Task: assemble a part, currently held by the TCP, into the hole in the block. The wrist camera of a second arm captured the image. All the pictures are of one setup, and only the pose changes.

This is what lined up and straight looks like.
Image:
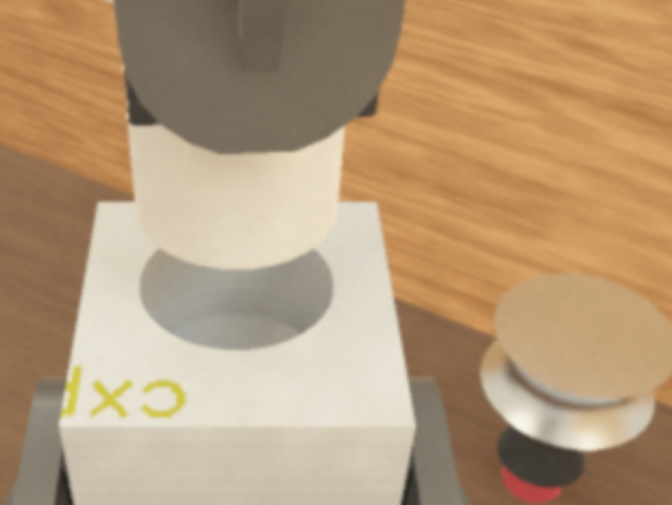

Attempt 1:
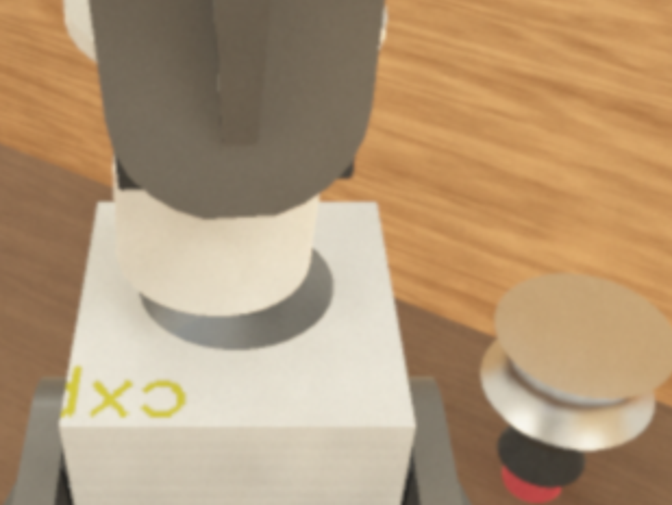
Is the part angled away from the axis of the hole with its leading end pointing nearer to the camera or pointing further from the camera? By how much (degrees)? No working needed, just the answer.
0 degrees
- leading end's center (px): (213, 250)
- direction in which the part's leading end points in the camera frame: [-0.06, 0.71, 0.70]

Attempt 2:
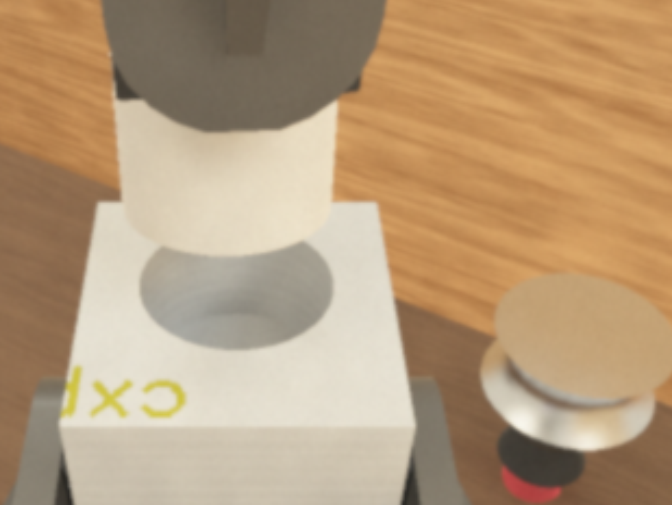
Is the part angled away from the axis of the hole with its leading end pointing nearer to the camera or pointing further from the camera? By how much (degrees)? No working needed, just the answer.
nearer, 7 degrees
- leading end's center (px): (227, 201)
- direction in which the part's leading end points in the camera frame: [0.00, 0.80, 0.61]

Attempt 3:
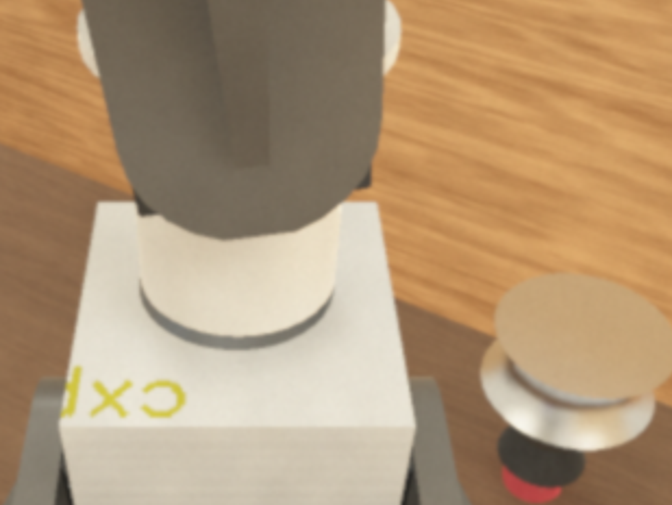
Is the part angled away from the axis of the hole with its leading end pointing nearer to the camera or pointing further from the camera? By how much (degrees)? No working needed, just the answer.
nearer, 1 degree
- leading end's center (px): (237, 271)
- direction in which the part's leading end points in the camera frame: [0.00, 0.73, 0.68]

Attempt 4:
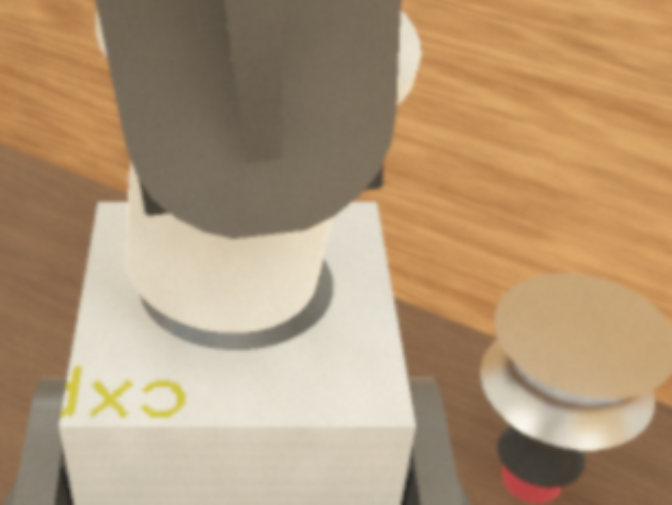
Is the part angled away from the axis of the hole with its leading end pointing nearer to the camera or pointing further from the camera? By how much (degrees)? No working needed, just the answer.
further, 3 degrees
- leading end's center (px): (221, 262)
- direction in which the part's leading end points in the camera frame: [-0.13, 0.67, 0.73]

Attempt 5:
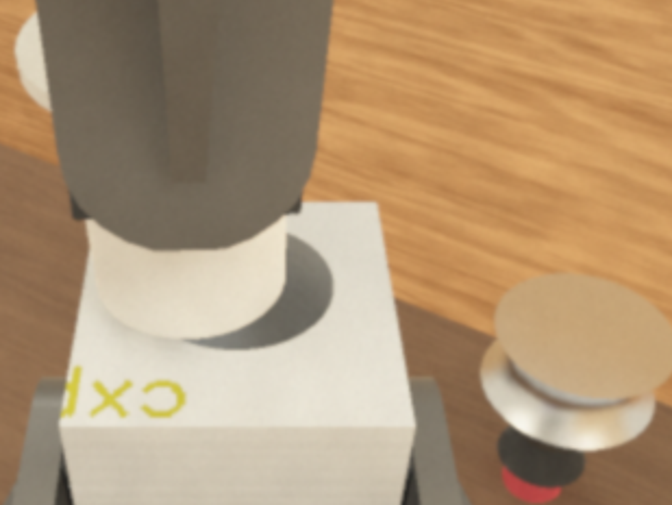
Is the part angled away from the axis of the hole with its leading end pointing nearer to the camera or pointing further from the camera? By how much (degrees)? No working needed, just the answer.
0 degrees
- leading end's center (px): (191, 273)
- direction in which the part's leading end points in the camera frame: [0.03, 0.71, 0.71]

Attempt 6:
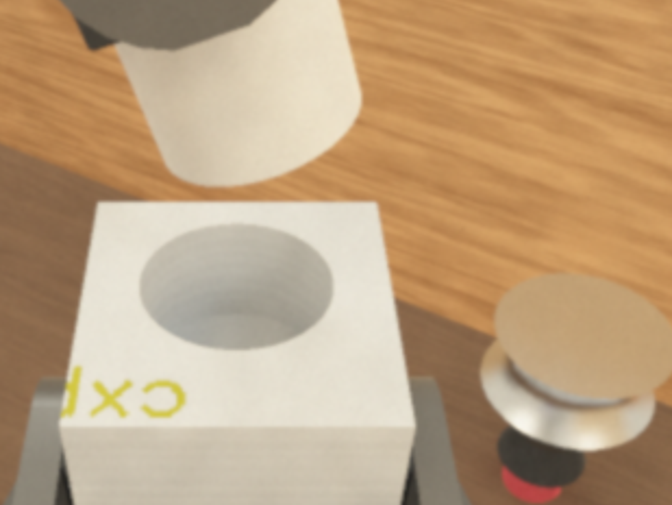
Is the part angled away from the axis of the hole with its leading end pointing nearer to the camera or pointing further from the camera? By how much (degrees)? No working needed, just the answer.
0 degrees
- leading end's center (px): (259, 121)
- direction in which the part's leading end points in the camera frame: [0.30, 0.68, 0.67]

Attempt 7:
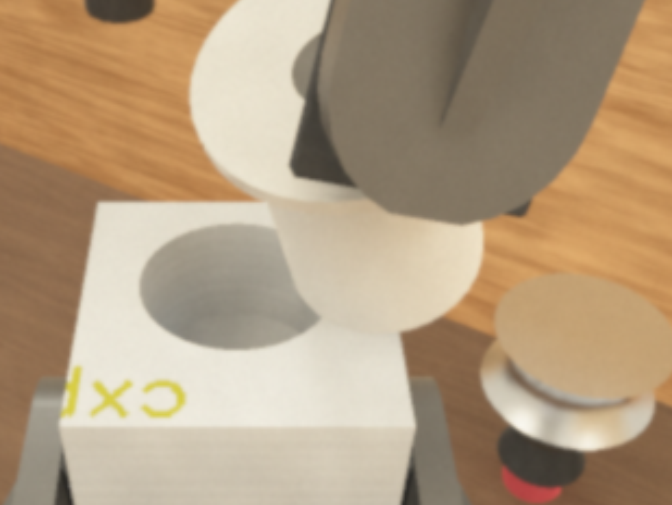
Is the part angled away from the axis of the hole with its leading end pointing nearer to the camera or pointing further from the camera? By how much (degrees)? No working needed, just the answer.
further, 18 degrees
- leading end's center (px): (384, 250)
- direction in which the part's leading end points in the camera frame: [0.23, 0.46, 0.86]
